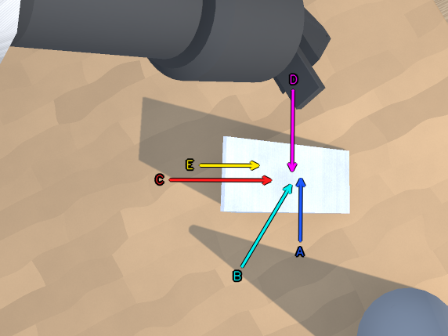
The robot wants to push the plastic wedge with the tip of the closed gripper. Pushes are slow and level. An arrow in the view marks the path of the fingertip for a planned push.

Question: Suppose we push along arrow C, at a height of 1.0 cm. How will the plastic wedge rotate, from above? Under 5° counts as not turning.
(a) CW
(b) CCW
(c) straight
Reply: c
